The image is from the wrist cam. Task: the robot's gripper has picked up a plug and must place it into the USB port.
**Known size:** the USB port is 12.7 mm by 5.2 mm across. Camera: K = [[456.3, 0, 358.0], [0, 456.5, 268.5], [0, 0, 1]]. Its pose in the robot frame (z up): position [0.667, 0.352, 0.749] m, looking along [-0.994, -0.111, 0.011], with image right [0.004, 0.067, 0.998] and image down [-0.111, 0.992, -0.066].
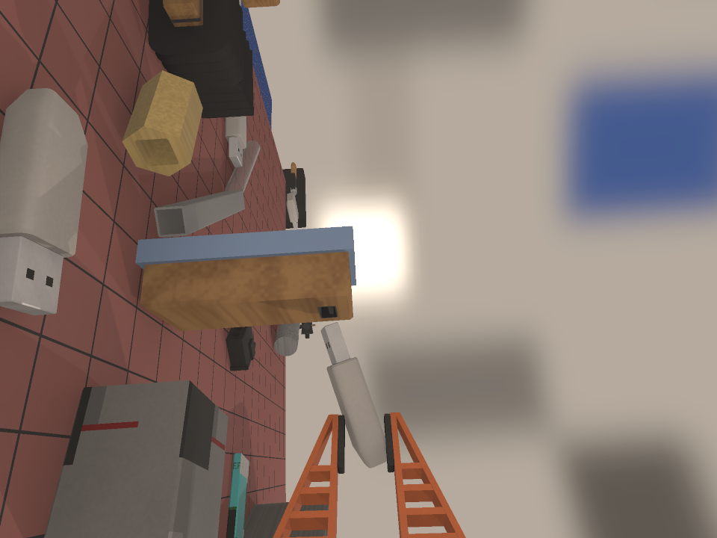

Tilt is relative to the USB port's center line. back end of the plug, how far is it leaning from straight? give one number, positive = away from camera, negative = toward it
+10°
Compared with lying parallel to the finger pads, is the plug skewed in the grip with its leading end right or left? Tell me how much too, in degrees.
left, 18 deg
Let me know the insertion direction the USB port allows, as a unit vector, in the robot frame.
[-0.26, -0.97, 0.00]
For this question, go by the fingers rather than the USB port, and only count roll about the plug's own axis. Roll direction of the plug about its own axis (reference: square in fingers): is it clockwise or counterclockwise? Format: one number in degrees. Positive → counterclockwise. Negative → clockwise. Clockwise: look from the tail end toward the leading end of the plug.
-12
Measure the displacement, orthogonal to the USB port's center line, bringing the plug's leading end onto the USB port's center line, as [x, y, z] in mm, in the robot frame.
[-1.8, 0.5, -0.2]
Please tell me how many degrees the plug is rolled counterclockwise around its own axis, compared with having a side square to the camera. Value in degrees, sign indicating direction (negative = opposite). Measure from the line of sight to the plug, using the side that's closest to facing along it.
-9
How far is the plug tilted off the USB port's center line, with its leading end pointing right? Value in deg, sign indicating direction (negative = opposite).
-16
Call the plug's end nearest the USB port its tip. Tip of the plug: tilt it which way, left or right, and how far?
16° to the right
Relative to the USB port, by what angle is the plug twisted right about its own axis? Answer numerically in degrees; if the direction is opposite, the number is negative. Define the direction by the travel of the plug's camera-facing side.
10
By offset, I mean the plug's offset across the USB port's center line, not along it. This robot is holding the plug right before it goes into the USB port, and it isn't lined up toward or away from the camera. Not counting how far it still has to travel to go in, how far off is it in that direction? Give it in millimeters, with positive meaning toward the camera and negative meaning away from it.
+1.9 mm
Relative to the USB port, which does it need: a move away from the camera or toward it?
away
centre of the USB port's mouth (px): (328, 312)
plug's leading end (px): (328, 326)
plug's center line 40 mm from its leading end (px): (371, 450)
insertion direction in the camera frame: [-0.07, -0.93, 0.37]
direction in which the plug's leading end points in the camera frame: [-0.34, -0.93, 0.17]
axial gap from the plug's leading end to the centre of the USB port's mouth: 5.2 mm
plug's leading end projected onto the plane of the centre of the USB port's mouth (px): (328, 310)
